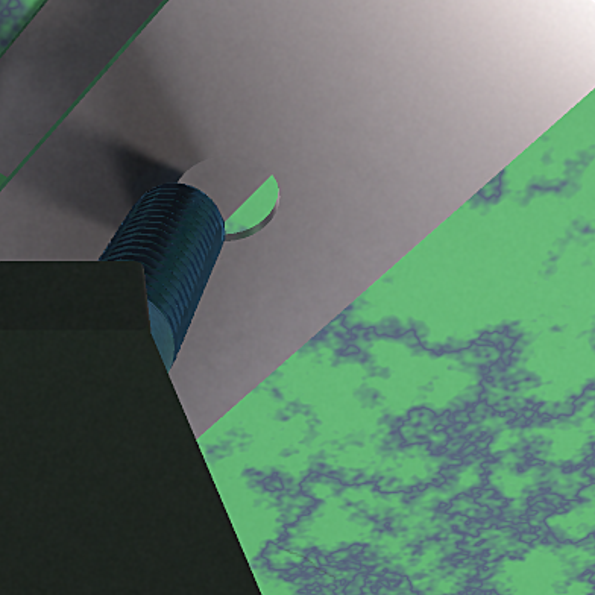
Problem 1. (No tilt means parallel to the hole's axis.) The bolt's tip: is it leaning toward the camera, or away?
away
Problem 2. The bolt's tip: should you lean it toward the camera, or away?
toward
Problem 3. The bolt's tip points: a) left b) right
b
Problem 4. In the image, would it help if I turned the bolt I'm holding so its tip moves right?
No
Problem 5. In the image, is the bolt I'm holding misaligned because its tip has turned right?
Yes
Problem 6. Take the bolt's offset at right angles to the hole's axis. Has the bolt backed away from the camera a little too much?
Yes
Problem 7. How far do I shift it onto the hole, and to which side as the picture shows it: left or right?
8.3 mm to the right
